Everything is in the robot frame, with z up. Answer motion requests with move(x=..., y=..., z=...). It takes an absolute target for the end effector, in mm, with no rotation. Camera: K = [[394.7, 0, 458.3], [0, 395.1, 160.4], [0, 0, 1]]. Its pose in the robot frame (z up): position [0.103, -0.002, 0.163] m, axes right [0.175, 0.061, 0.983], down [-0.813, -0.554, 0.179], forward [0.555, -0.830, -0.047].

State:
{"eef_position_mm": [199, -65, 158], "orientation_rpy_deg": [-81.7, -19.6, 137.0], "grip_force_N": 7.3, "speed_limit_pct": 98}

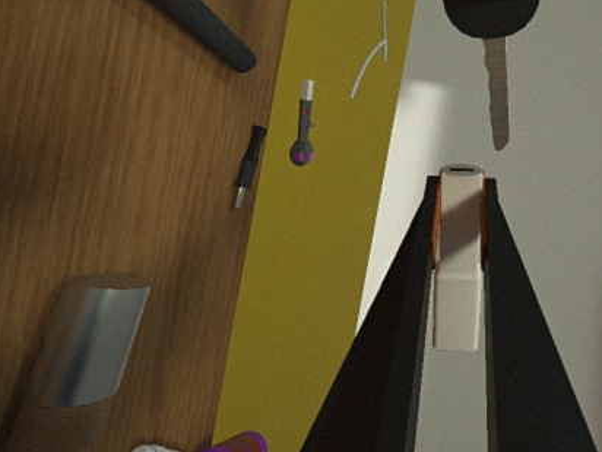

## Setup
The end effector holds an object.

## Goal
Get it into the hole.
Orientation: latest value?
[-81.7, -19.6, 137.0]
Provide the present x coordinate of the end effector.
199 mm
